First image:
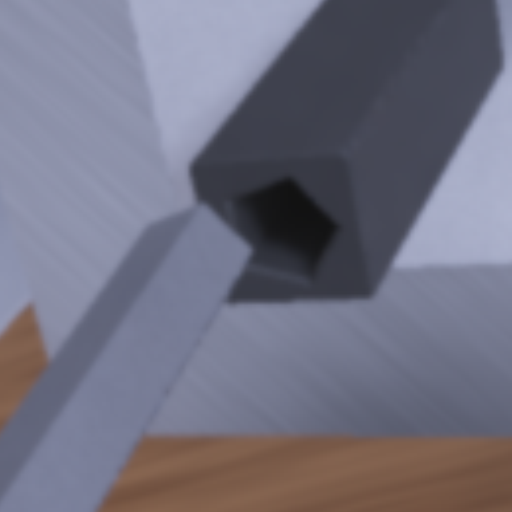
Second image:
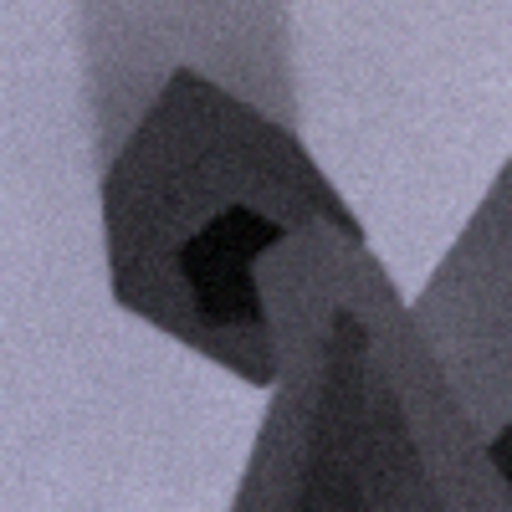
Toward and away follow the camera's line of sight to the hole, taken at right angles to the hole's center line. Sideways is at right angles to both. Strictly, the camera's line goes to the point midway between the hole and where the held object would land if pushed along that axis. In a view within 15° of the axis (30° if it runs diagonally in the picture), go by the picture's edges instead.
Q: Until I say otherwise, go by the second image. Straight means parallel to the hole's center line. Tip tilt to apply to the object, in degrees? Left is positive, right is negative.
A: +2°

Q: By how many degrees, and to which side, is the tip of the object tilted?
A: 2° to the right

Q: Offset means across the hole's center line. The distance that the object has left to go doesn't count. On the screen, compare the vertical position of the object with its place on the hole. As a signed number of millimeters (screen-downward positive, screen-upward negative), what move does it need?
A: +0.8 mm

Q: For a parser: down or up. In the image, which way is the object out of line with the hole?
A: up

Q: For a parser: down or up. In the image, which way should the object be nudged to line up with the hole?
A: down

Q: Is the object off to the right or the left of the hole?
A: It's off to the right.

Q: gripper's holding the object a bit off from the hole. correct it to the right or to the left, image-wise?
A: to the left

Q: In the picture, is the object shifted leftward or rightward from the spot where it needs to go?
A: It's shifted rightward.
